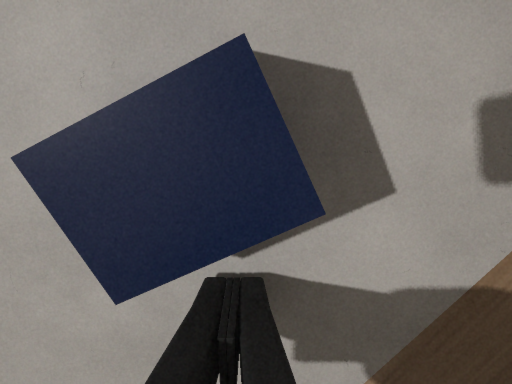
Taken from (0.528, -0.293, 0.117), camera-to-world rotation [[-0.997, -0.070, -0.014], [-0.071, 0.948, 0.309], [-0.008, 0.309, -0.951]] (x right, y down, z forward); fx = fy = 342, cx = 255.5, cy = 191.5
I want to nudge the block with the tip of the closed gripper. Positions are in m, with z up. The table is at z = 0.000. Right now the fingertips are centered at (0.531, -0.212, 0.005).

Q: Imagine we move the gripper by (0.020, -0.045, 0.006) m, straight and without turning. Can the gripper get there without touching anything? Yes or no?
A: No

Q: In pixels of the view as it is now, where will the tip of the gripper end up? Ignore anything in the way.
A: (178, 191)

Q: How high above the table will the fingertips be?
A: 0.011 m

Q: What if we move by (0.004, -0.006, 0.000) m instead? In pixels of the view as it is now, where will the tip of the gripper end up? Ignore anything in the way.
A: (225, 287)

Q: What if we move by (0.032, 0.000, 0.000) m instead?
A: (152, 295)

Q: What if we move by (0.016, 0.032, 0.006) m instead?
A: (189, 375)
